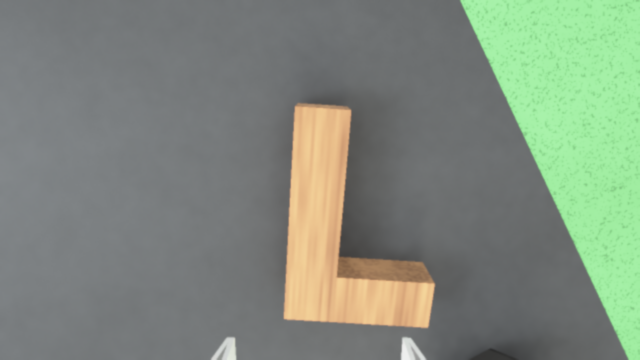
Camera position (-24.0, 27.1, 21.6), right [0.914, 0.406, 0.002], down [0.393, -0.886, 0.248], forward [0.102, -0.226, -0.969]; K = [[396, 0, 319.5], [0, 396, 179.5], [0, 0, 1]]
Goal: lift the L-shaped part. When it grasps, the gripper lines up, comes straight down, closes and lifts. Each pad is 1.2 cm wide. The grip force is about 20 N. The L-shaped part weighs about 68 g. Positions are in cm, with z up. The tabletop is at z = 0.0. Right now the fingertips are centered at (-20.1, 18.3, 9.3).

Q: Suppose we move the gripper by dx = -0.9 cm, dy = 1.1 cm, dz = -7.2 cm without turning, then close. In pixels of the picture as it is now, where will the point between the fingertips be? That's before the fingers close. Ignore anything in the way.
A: (310, 239)

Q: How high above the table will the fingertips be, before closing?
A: 2.1 cm

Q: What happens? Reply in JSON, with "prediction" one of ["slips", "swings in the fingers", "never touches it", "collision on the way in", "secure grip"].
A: {"prediction": "secure grip"}
